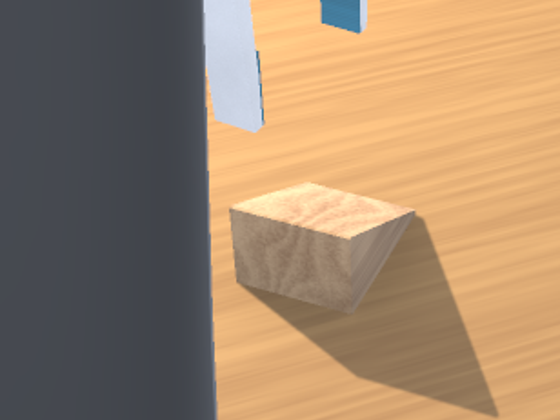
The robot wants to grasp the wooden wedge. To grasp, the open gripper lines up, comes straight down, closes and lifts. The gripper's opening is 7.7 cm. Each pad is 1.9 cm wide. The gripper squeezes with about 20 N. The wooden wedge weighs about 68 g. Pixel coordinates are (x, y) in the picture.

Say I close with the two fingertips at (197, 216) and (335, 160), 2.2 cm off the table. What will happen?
It slips out of the fingers as they lift.
